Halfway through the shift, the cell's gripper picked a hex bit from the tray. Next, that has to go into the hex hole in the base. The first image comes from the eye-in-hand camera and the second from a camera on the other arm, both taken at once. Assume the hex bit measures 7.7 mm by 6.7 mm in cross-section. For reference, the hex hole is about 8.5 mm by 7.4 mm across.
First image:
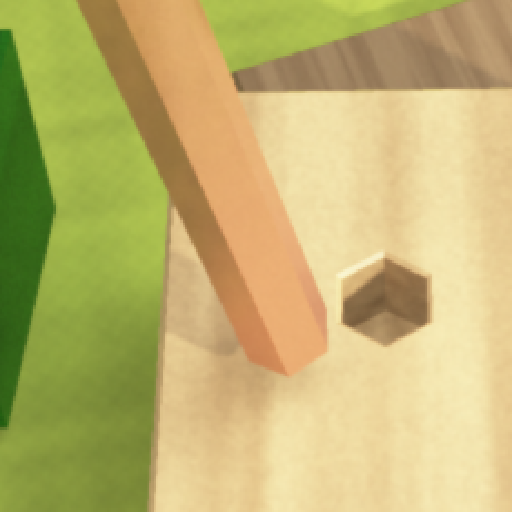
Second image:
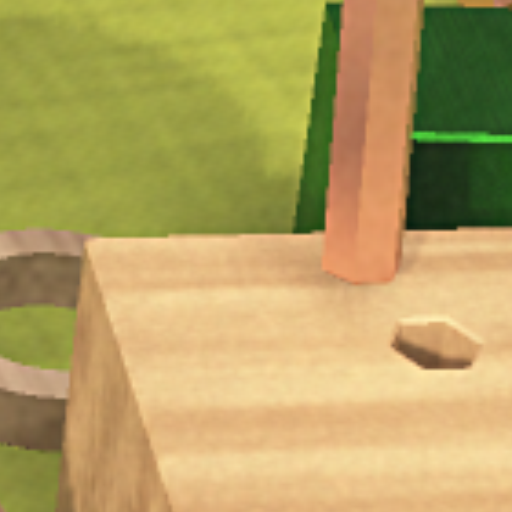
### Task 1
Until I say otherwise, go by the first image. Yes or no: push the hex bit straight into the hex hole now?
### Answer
No. Swing the hex bit's back end 9° right, pivoting on its lower end. Turn it 2° clockwise, as seen from its back end. Move the hex bit 8.2 mm right and 4.7 mm away from the camera. Then guide it straight in.
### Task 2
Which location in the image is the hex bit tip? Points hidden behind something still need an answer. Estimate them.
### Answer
(289, 337)
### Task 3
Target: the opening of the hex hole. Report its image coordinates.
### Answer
(384, 298)
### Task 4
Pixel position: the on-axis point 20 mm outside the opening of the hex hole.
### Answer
(377, 165)
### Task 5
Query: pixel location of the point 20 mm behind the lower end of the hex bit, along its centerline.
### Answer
(231, 208)
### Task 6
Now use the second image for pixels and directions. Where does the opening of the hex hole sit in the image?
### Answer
(435, 342)
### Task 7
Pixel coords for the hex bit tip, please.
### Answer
(361, 270)
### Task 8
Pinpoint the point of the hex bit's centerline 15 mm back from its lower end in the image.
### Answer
(373, 118)
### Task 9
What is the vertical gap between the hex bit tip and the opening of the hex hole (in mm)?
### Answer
2.7 mm
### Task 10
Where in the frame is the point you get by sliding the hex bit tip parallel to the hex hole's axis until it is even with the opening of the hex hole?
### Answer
(357, 295)
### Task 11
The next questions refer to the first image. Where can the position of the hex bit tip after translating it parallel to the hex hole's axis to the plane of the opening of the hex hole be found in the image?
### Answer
(291, 354)
